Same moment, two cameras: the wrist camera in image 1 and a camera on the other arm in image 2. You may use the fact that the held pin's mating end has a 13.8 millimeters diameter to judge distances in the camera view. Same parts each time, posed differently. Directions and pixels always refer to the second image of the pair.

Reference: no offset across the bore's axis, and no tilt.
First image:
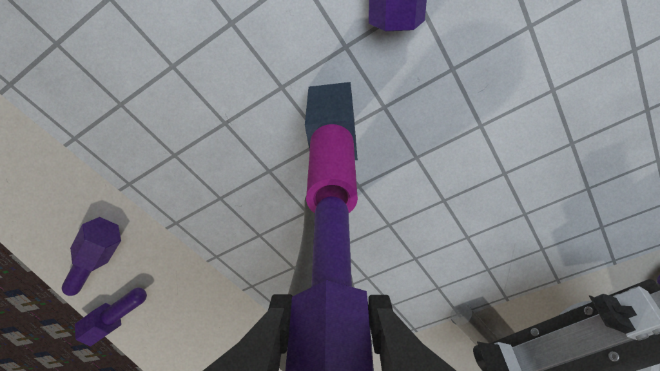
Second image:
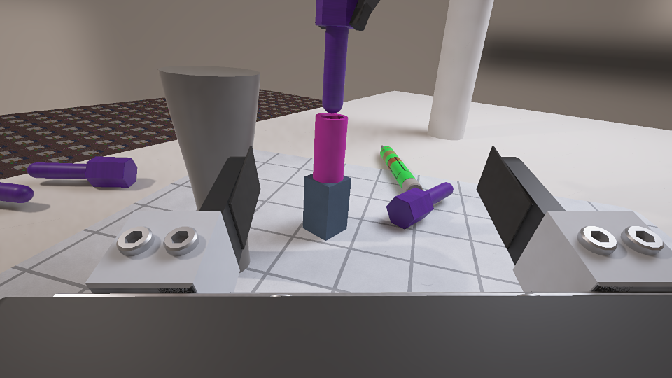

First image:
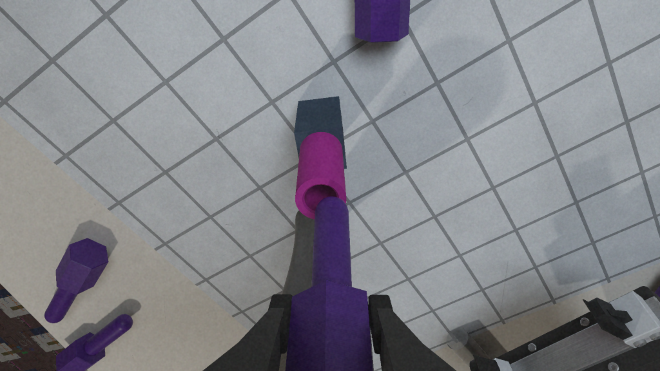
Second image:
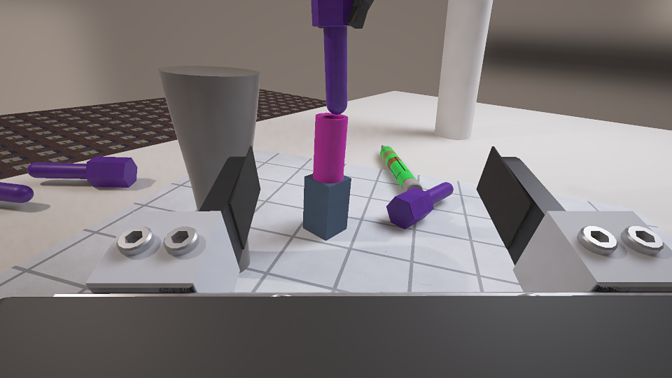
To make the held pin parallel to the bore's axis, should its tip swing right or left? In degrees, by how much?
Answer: 5 deg left

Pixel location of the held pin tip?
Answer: (337, 114)

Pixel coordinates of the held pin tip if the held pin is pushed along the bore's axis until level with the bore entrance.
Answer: (336, 117)

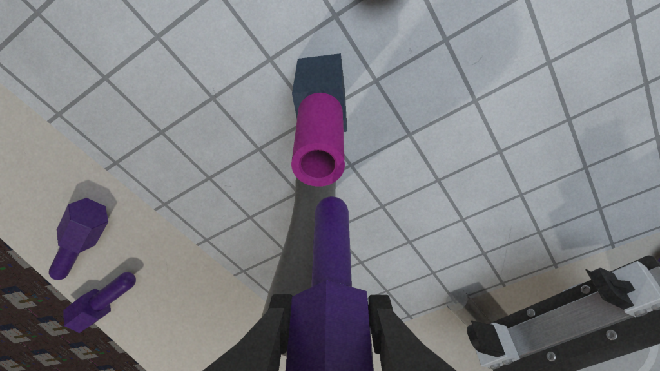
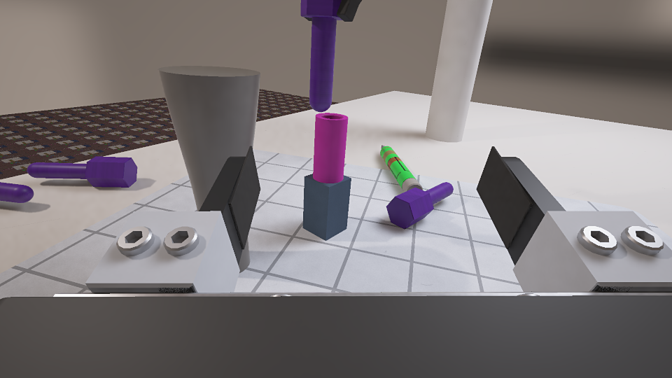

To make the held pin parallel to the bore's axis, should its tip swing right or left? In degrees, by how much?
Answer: 0 deg

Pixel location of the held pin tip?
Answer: (320, 111)

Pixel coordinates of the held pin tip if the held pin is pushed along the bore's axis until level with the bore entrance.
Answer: (319, 120)

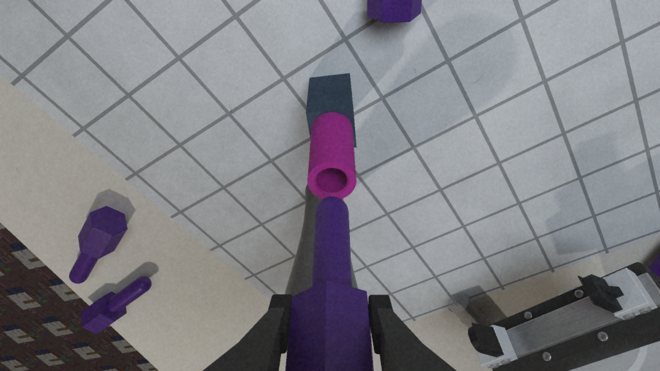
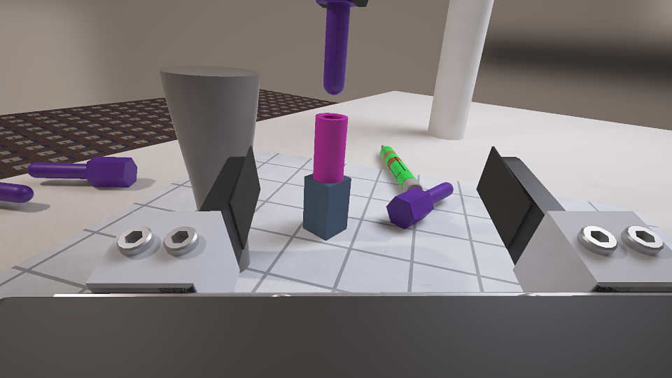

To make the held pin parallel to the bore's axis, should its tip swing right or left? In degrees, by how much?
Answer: 0 deg

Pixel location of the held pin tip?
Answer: (333, 94)

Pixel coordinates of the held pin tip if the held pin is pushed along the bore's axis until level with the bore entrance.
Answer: (331, 116)

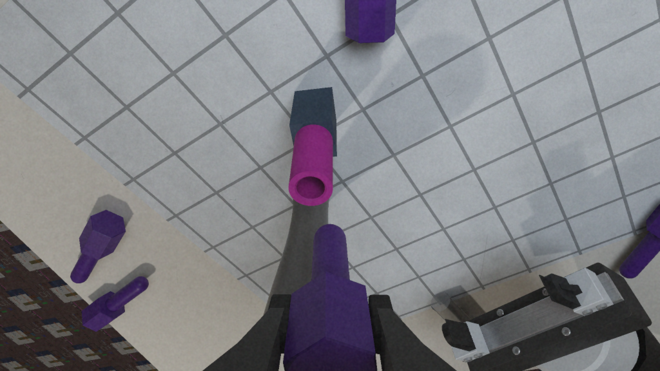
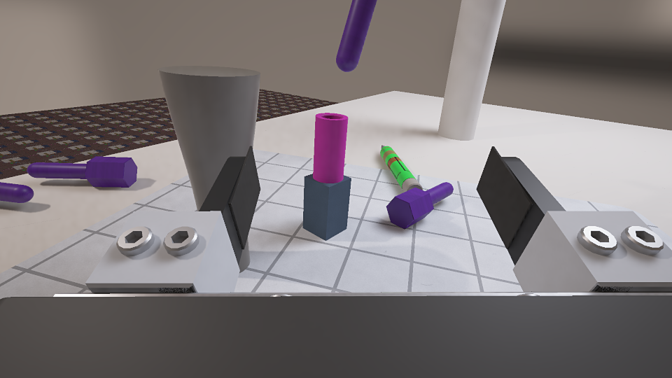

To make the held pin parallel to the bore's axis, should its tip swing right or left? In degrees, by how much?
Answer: 13 deg right

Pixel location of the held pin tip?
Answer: (343, 71)

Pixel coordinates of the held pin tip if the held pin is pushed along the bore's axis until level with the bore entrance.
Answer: (340, 119)
